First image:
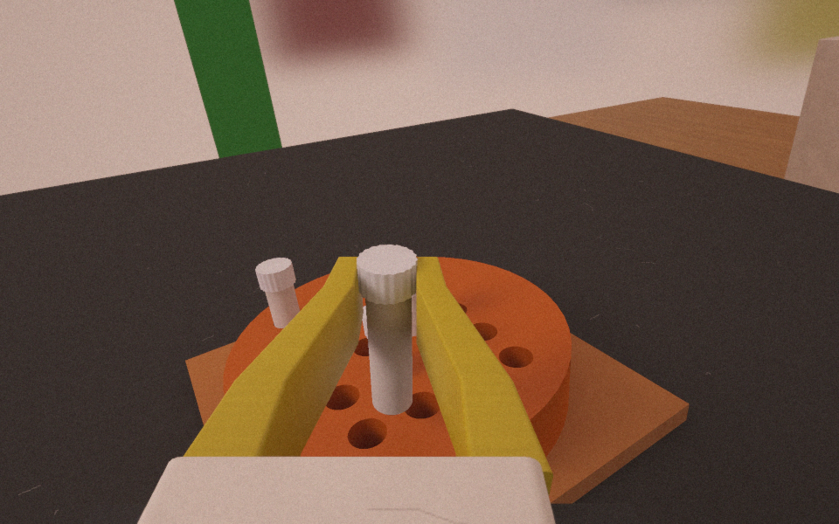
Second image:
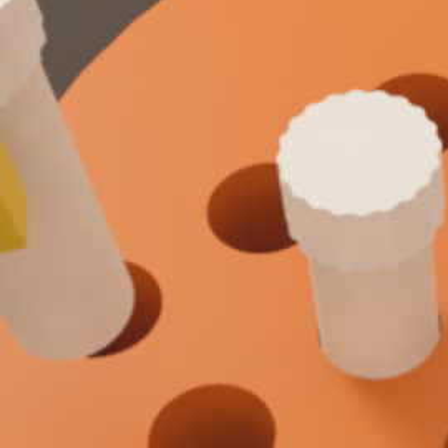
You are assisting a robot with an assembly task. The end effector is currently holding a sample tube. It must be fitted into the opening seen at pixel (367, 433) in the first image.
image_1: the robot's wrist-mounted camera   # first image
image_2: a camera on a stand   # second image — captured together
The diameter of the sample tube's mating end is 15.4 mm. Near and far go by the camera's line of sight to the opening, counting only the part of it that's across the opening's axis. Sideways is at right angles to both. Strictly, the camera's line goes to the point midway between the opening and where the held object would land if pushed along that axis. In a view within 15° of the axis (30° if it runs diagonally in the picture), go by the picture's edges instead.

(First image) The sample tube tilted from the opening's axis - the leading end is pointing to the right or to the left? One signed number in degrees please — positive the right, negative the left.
-4.7
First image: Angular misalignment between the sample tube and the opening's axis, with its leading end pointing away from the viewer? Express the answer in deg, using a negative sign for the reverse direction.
4.8
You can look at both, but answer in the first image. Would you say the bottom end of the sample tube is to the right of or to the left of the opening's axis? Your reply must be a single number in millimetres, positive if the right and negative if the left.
12
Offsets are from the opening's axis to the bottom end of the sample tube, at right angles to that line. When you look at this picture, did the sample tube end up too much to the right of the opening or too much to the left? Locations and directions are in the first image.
right
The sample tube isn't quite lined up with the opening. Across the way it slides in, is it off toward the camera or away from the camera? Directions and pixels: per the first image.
toward
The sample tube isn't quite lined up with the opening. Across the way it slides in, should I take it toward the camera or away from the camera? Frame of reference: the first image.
away
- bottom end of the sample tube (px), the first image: (392, 401)
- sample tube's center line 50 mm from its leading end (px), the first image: (388, 292)
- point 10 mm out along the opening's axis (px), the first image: (363, 414)
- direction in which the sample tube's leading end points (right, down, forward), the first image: [0.00, 0.86, 0.51]
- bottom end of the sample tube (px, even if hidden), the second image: (72, 308)
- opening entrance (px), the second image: (101, 307)
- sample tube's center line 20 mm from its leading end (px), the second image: (31, 219)
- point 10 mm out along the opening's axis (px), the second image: (88, 260)
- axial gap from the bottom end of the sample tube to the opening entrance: 17 mm
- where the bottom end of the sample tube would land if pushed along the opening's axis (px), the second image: (95, 385)
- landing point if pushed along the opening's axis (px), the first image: (397, 432)
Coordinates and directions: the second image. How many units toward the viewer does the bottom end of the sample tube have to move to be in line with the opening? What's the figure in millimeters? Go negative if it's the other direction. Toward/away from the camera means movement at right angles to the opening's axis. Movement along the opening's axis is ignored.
-12
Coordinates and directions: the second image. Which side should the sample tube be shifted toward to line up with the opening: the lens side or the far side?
the far side
